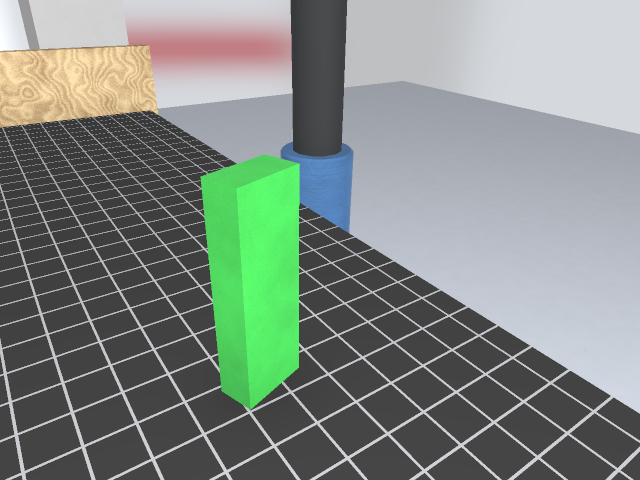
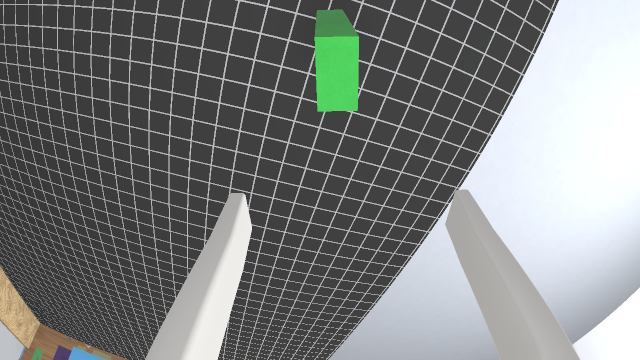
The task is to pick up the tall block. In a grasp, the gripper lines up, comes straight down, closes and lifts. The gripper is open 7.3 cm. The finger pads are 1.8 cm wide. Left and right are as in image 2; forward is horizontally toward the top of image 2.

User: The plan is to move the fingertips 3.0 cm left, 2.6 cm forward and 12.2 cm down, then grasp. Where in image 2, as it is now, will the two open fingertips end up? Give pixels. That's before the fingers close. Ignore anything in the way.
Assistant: (234, 54) and (346, 50)

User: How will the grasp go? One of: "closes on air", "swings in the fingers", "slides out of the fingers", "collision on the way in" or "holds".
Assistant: collision on the way in
